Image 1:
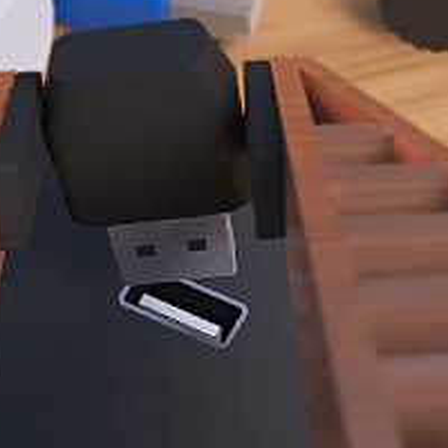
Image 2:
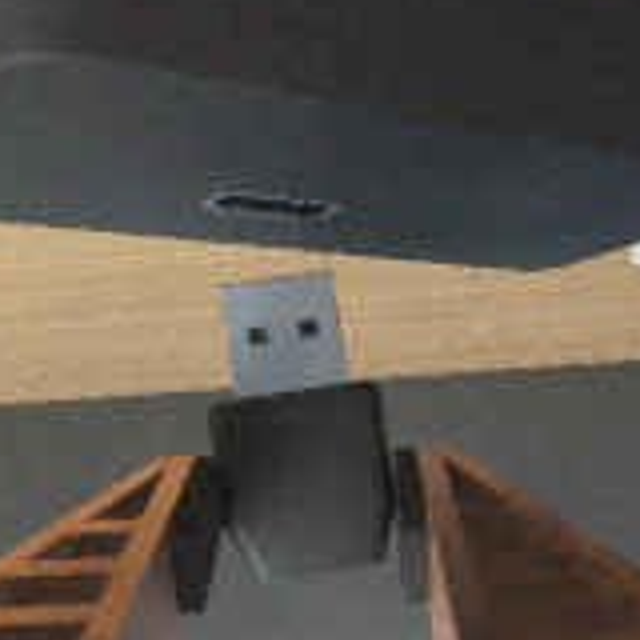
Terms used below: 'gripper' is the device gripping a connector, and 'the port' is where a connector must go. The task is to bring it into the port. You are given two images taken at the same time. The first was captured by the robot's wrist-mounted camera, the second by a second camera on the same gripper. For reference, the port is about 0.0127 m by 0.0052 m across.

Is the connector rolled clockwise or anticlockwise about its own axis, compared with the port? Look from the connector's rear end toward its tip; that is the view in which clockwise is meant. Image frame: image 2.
anticlockwise
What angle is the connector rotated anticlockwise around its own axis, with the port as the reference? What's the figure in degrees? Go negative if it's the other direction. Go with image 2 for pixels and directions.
30
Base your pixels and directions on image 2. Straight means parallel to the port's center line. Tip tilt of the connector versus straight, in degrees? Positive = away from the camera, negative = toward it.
-4°
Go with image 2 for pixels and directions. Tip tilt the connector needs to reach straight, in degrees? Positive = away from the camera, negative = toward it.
+4°
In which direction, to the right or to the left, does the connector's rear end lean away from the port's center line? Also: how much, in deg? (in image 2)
right, 6°
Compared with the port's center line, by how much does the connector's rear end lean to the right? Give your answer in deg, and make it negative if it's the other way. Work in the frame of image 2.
6
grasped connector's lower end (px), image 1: (179, 265)
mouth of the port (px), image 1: (182, 305)
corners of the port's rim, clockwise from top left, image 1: (145, 266), (244, 309), (222, 345), (121, 300)
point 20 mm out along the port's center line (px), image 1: (173, 195)
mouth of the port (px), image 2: (272, 206)
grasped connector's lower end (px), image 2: (275, 279)
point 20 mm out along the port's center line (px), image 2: (281, 396)
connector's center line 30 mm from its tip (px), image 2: (318, 560)
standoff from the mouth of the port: 7.7 mm
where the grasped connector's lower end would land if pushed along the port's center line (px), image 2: (272, 206)
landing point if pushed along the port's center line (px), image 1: (183, 304)
